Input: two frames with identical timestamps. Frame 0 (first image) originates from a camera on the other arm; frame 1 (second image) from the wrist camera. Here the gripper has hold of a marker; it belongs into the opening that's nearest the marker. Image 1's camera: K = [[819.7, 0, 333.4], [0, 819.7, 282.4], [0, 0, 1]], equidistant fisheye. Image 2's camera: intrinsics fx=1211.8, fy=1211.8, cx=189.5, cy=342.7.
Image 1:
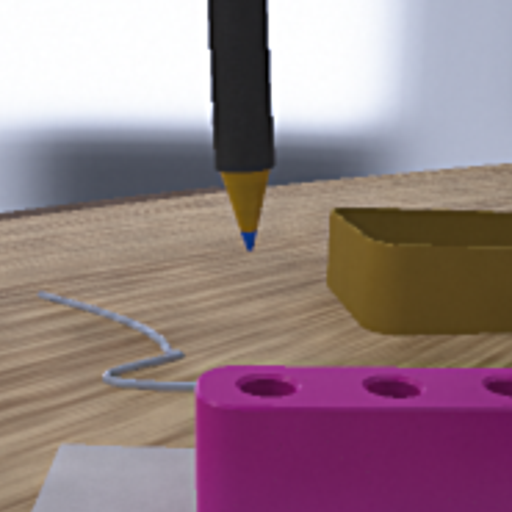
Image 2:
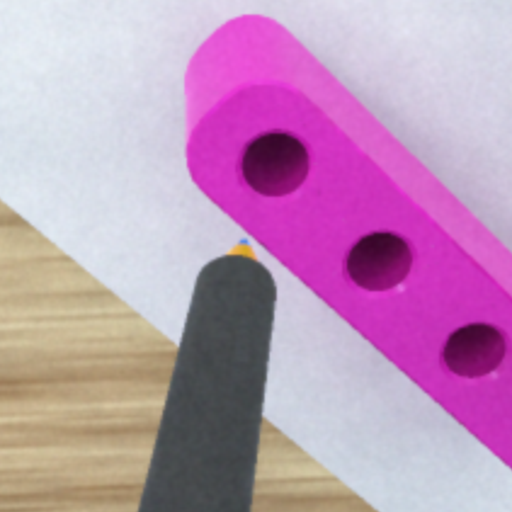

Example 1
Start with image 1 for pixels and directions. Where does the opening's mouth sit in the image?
(268, 384)

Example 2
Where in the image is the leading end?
(249, 250)

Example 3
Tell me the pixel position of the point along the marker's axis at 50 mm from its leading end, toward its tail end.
(239, 45)

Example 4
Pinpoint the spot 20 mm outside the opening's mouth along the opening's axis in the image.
(270, 312)

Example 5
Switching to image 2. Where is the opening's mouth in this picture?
(276, 167)

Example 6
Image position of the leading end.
(244, 242)

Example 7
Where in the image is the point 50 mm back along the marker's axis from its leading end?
(219, 376)

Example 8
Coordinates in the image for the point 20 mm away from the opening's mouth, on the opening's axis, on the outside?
(283, 204)

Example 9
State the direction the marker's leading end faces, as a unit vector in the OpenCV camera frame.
[0.12, -0.49, 0.86]

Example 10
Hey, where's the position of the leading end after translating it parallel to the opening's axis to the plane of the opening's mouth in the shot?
(236, 168)

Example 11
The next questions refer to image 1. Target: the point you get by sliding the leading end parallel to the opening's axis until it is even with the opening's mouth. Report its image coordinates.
(245, 393)

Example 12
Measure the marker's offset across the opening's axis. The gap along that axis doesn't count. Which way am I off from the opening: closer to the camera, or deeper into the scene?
Closer to the camera.

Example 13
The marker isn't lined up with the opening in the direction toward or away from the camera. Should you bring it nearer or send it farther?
Farther

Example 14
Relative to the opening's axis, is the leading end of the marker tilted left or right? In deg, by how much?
right, 5°

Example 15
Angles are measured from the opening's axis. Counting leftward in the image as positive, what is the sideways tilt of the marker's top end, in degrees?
5°

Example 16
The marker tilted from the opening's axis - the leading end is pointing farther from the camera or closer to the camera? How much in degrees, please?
farther, 5°

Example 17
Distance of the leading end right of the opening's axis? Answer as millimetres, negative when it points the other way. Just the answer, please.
-5.8

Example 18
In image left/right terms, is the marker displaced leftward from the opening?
Yes

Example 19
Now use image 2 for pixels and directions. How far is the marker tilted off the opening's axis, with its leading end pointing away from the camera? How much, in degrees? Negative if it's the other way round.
1

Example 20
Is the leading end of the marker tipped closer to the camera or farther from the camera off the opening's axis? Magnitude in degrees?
farther, 1°

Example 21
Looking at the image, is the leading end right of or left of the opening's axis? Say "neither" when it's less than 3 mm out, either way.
left

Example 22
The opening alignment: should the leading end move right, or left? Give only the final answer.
right
